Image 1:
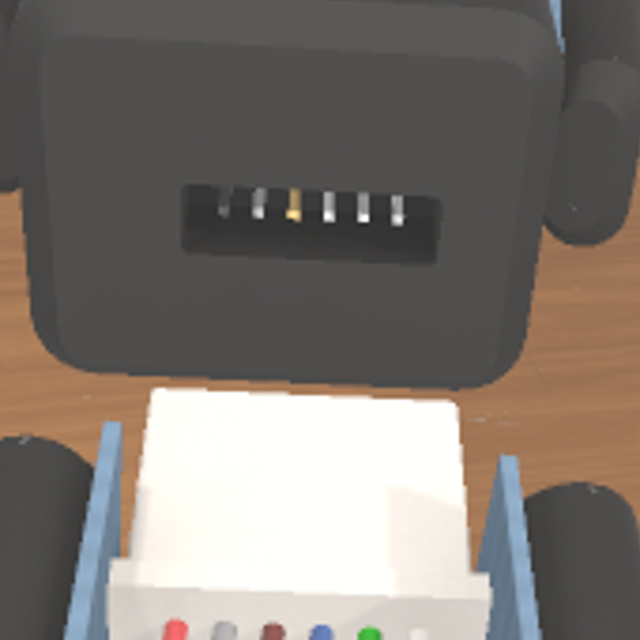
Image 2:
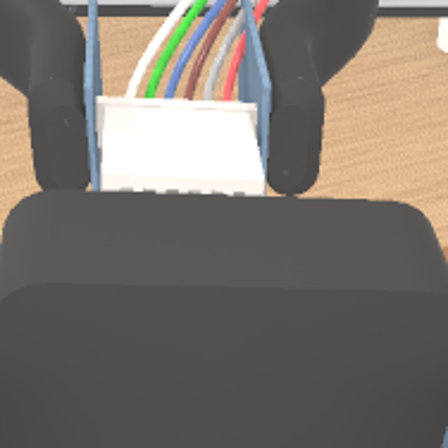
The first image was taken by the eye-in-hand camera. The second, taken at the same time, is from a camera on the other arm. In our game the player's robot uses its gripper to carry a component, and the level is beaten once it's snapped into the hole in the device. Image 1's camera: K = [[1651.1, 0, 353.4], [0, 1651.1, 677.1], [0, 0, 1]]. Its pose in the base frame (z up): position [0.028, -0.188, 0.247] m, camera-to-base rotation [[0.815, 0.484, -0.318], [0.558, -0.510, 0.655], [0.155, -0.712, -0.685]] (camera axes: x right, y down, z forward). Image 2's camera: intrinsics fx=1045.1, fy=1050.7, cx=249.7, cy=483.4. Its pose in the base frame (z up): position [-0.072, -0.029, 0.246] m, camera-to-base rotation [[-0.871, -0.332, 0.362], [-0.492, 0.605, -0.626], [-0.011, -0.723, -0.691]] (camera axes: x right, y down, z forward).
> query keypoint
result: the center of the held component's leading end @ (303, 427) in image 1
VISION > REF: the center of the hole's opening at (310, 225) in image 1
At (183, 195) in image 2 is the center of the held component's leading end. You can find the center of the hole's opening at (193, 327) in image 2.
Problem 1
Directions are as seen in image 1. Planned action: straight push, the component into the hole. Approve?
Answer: Yes. It's lined up and straight, so push it straight in.
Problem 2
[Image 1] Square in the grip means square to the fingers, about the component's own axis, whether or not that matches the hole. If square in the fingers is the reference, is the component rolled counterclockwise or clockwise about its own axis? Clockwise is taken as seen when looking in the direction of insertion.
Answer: counterclockwise
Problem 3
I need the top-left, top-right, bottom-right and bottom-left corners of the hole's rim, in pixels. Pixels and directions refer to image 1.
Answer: (180, 183), (443, 197), (436, 266), (181, 253)
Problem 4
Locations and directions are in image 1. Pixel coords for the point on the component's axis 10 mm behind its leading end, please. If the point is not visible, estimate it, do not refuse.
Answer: (300, 531)
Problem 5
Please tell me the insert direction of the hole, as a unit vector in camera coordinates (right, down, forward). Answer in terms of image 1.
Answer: [-0.01, -0.69, 0.73]
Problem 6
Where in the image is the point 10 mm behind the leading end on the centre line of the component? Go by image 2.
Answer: (179, 153)
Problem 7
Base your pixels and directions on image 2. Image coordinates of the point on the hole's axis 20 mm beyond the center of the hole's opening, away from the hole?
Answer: (184, 217)
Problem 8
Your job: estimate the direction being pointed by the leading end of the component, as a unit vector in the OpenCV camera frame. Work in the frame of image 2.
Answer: [0.09, 0.69, -0.71]
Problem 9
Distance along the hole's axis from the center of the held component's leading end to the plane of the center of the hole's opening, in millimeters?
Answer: 25 mm
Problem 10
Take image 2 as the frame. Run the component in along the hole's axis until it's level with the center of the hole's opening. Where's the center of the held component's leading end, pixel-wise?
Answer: (195, 326)
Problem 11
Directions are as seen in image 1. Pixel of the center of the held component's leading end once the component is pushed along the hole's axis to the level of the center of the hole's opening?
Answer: (309, 225)
